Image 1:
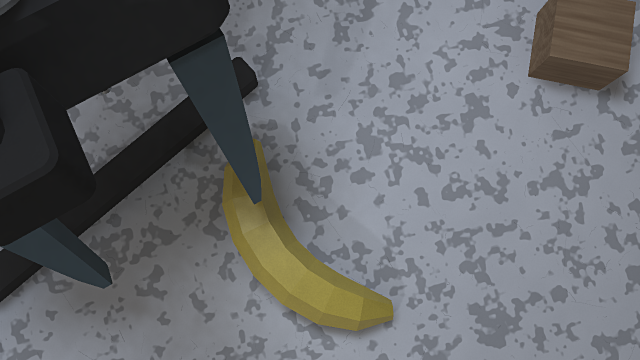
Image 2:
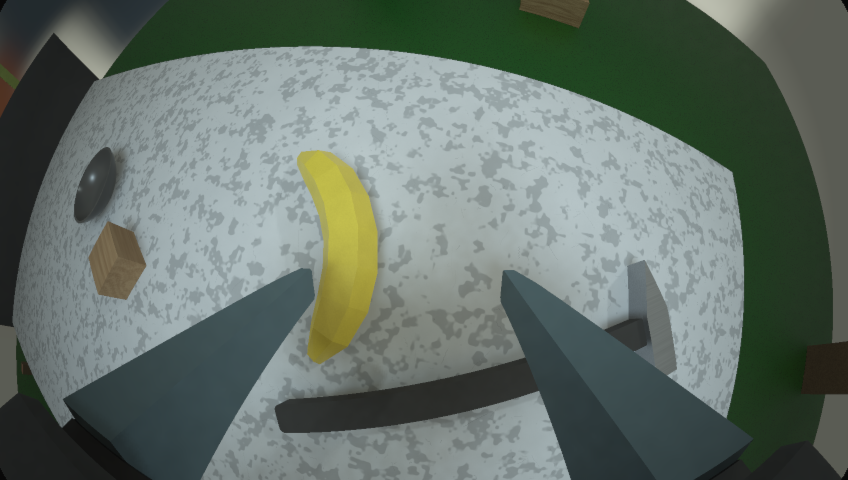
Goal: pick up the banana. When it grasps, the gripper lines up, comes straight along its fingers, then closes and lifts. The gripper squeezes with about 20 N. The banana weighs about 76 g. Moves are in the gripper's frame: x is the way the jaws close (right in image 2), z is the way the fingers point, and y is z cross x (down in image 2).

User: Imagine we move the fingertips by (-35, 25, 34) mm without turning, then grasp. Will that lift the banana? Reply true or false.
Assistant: true

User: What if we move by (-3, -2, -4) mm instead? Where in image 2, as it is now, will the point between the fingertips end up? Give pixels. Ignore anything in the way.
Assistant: (397, 285)

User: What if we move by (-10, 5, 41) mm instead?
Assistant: (393, 264)

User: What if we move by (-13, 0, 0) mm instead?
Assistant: (375, 284)

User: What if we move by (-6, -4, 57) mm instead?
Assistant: (402, 241)
